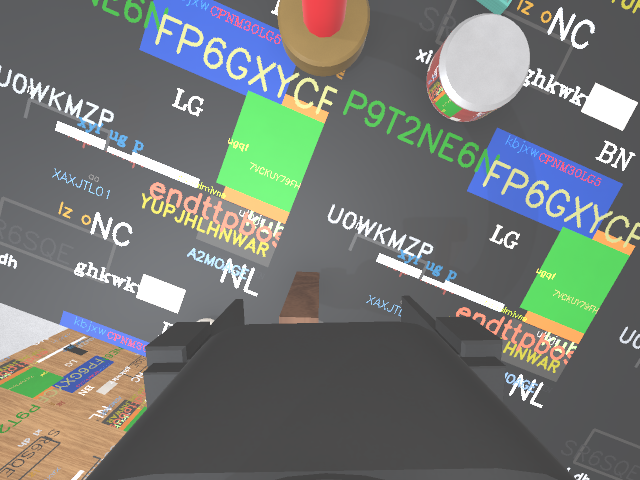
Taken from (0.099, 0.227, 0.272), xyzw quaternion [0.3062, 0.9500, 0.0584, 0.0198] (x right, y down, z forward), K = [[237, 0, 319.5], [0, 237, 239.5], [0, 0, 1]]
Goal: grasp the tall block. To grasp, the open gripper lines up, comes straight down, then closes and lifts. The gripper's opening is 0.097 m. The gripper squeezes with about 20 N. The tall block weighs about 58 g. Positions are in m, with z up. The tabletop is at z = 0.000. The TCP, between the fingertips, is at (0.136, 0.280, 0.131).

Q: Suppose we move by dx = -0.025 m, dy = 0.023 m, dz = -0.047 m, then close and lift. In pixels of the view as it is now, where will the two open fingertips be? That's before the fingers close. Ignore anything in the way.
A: (303, 296) and (421, 293)

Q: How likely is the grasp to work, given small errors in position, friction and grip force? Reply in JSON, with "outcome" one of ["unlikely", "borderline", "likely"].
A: {"outcome": "unlikely"}
